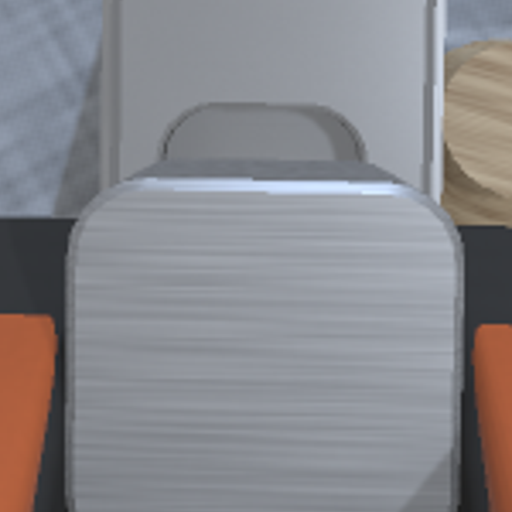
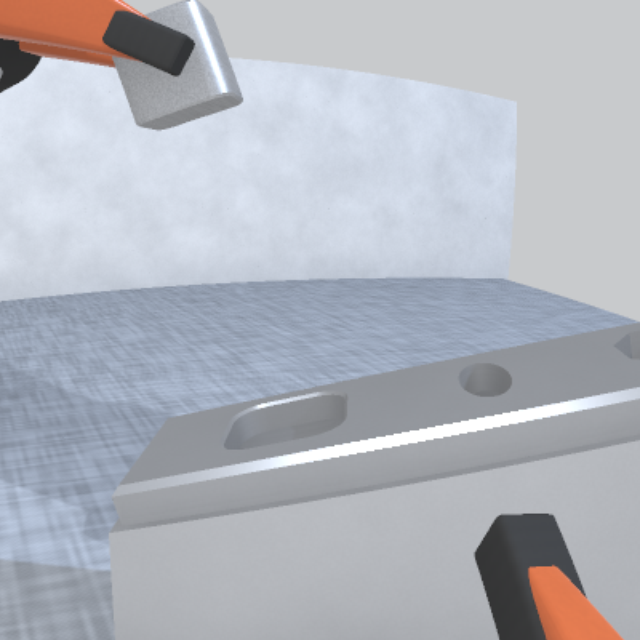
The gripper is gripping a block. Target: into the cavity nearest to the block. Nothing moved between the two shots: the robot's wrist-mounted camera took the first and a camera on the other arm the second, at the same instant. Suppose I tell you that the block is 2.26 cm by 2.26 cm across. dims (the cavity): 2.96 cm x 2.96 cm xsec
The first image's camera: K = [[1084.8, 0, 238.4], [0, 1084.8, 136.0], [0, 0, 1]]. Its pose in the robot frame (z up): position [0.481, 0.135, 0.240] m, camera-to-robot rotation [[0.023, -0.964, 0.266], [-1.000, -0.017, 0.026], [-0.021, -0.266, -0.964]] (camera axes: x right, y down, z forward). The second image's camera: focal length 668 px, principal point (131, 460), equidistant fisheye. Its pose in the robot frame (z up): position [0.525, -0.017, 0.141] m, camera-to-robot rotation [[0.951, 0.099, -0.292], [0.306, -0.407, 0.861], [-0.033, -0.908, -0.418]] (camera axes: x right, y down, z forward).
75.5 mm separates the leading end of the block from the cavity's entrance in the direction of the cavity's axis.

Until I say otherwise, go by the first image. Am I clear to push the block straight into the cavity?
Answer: Yes. It's lined up and straight, so slide it straight in.
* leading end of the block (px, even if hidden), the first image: (264, 303)
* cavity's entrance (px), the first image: (260, 209)
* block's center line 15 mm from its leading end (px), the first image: (263, 347)
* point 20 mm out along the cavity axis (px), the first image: (259, 224)
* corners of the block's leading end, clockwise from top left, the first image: (129, 164), (405, 169), (399, 443), (126, 436)
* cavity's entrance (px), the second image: (285, 418)
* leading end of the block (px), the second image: (192, 113)
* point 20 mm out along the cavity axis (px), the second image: (264, 340)
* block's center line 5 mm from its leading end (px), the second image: (185, 93)
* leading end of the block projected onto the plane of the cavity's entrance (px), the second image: (285, 419)
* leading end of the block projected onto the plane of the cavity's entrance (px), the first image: (266, 207)
